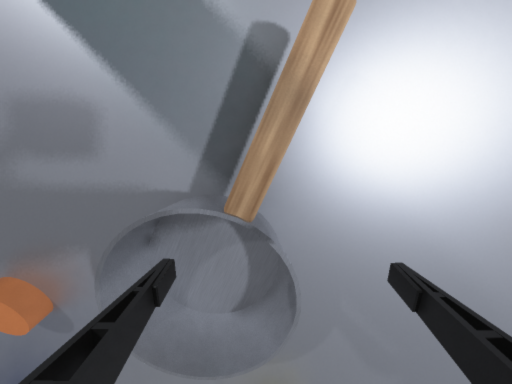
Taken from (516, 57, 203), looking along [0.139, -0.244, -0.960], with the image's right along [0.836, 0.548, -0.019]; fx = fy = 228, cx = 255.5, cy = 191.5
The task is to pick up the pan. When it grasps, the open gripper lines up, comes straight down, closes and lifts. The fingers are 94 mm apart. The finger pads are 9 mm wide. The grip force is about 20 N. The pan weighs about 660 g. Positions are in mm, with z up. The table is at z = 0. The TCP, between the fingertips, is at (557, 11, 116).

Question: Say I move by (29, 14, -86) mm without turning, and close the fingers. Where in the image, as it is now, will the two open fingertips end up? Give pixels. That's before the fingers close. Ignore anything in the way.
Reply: (252, 209) and (369, 211)

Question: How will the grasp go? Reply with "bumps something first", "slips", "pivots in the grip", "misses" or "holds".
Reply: bumps something first
